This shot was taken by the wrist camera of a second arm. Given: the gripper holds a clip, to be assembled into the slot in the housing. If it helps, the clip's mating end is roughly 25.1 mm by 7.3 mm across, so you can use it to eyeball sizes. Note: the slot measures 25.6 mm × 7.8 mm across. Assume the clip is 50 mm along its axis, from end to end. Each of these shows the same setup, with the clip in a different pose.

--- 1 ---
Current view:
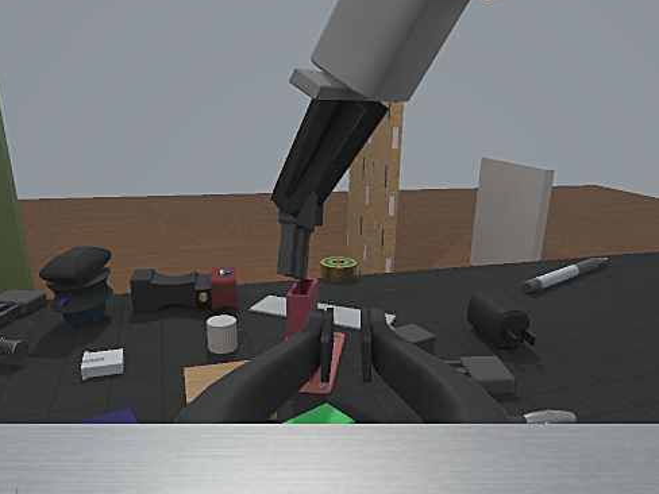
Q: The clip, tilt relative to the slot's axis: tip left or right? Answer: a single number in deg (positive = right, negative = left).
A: -5
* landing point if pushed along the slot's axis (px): (292, 286)
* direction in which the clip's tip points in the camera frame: [-0.08, 0.99, -0.08]

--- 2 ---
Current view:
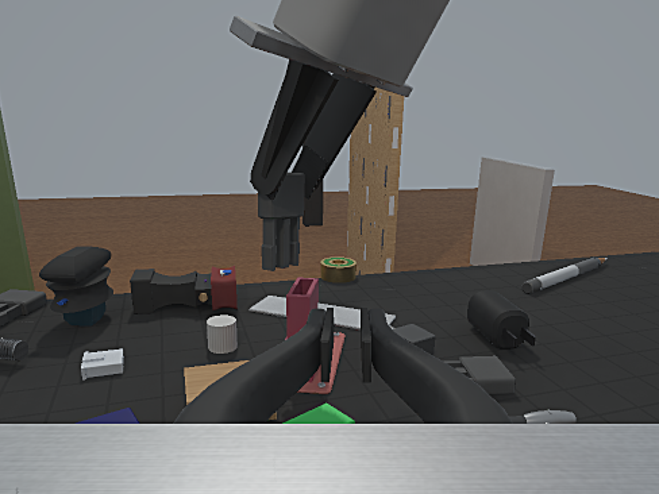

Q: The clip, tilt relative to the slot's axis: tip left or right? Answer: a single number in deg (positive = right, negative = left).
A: -2
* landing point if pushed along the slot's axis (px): (281, 285)
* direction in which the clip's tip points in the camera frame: [-0.05, 0.97, 0.23]

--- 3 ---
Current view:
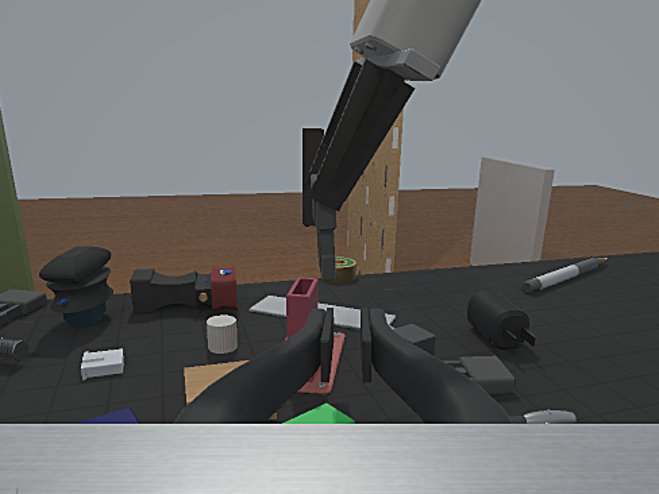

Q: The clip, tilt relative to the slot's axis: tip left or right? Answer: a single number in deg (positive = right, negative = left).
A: 4
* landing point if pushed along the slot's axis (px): (326, 287)
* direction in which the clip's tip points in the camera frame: [0.04, 0.92, 0.39]
